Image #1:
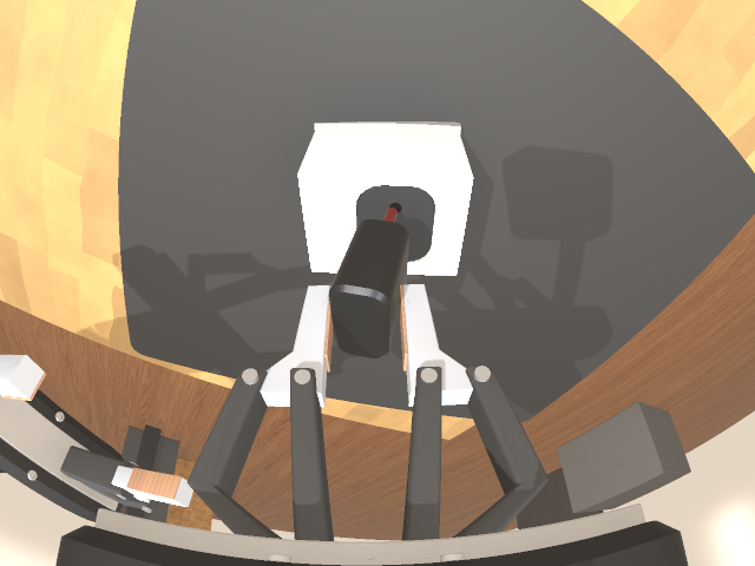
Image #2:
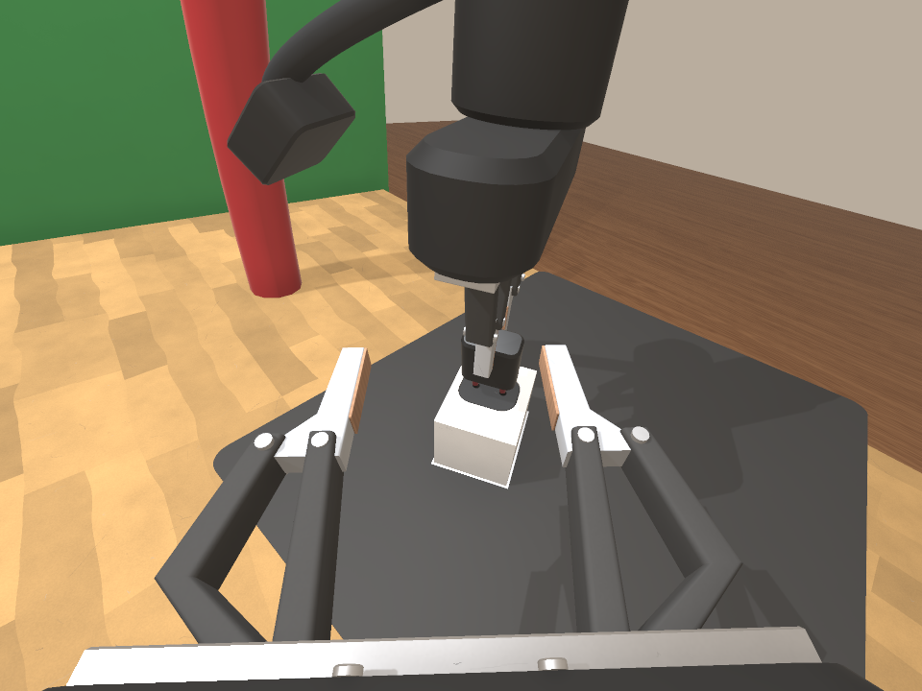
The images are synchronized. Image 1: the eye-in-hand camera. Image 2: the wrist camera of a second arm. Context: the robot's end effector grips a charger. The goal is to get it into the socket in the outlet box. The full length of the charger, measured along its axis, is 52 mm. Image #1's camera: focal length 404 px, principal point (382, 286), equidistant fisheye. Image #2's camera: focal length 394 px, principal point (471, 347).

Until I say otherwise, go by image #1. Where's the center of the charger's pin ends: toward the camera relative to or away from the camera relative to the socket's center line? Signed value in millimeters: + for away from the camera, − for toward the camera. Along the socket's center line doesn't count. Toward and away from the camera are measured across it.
-0.4
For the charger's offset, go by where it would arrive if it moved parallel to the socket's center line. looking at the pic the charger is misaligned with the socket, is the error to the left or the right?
to the left
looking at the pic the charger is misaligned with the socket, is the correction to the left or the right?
to the right
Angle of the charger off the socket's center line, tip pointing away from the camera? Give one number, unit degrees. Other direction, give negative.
-0.1
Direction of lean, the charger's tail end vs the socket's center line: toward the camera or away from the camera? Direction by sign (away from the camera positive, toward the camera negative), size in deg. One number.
0.1
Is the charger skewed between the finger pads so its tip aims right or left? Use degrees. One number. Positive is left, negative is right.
-13.9
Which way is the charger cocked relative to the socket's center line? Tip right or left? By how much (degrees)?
right, 10.9°
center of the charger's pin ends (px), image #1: (392, 230)
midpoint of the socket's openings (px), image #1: (394, 226)
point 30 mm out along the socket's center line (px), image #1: (394, 277)
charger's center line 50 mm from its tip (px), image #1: (361, 322)
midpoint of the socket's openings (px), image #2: (489, 389)
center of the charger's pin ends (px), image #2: (488, 387)
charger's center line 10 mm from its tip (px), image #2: (489, 379)
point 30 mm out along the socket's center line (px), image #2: (493, 357)
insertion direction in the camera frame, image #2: [-0.06, 0.74, 0.67]
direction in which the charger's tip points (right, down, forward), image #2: [-0.01, 0.61, 0.79]
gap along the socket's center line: 2.9 mm
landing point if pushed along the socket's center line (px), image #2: (488, 390)
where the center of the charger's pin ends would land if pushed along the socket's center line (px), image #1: (392, 226)
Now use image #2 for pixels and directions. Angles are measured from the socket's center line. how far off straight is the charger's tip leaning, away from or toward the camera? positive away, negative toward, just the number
+10.8°
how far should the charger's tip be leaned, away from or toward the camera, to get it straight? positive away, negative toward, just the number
-10.8°
